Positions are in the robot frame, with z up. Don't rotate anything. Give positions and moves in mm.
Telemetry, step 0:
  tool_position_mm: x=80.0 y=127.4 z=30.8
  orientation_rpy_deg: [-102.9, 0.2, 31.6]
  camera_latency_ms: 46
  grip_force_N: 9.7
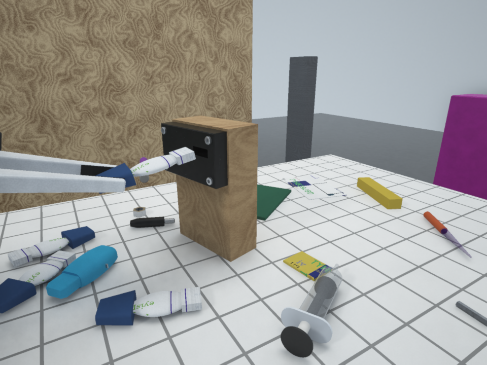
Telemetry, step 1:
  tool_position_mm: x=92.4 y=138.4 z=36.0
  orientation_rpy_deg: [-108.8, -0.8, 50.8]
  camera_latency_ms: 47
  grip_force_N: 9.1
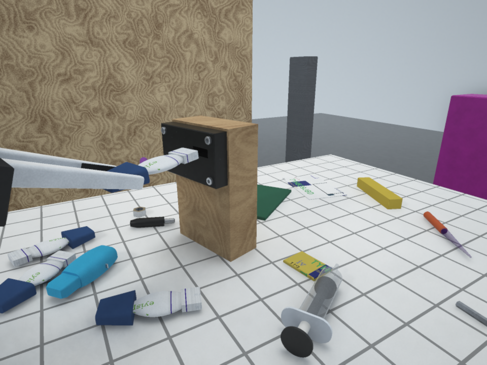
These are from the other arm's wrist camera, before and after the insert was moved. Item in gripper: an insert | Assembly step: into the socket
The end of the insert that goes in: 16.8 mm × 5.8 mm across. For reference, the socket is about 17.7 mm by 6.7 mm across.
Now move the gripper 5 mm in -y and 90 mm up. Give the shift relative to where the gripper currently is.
x=0.0 y=-5.0 z=90.0
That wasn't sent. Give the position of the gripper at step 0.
x=80.0 y=127.4 z=30.8
